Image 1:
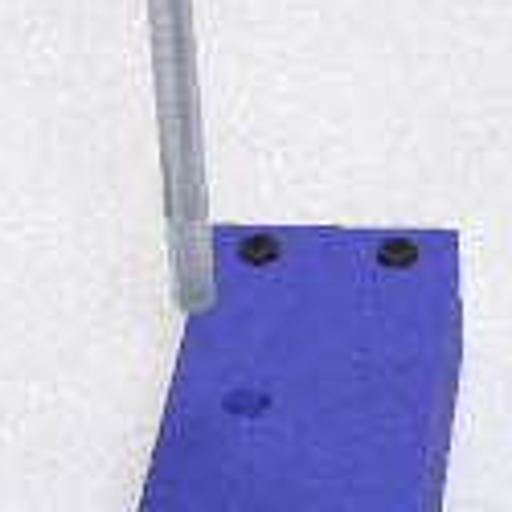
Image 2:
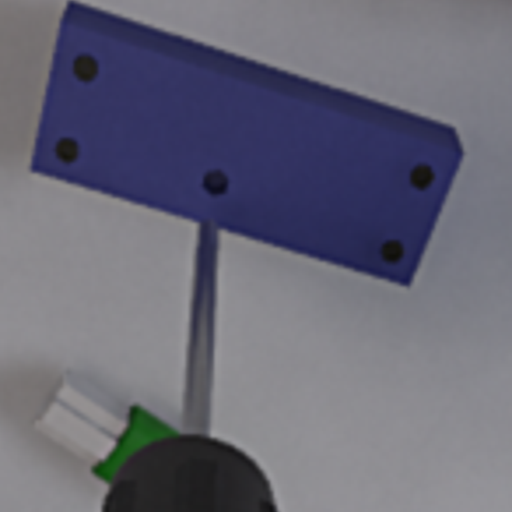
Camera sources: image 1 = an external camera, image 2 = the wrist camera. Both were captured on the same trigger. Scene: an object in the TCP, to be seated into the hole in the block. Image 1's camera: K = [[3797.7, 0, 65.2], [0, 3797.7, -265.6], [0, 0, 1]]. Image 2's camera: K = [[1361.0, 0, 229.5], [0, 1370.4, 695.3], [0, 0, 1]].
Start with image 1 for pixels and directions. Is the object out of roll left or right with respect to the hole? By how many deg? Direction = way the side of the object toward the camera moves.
Unclear from this view: probably between 11° left and 23° right. A closer look or another angle would help.
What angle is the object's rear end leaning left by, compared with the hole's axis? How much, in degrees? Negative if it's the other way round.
0
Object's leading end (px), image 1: [194, 304]
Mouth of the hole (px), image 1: [246, 403]
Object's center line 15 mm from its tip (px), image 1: [182, 161]
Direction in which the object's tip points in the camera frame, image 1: [0.08, 0.91, 0.40]
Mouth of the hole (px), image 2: [215, 183]
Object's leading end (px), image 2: [207, 230]
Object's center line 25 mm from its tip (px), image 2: [203, 294]
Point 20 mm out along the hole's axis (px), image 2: [213, 228]
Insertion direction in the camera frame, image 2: [0.01, -0.65, 0.76]
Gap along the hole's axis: 11 mm
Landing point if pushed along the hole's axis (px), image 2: [209, 206]
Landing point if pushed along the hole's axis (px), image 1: [201, 402]
